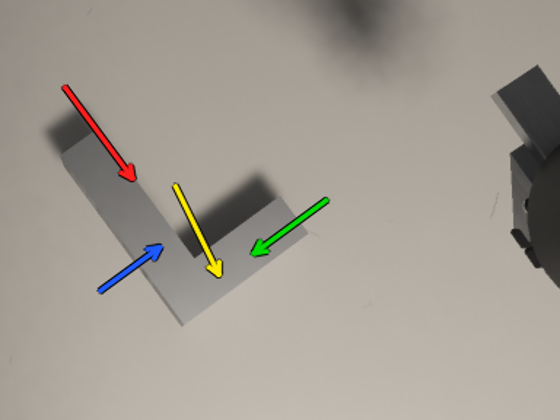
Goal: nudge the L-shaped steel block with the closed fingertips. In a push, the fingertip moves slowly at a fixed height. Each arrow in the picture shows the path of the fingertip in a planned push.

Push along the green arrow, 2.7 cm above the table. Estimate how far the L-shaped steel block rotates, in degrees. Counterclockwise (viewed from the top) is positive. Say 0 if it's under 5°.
-13
